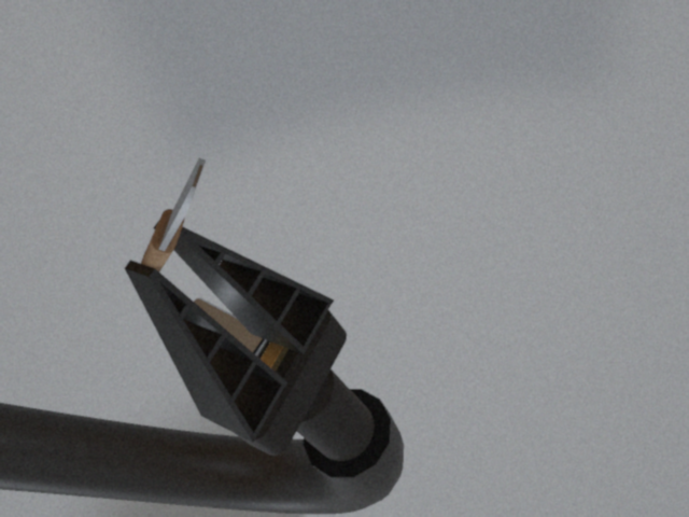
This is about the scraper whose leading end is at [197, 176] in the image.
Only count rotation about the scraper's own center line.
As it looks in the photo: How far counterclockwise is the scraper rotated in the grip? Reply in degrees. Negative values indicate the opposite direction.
14.5

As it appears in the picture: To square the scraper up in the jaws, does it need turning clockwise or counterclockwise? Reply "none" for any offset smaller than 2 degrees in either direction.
clockwise
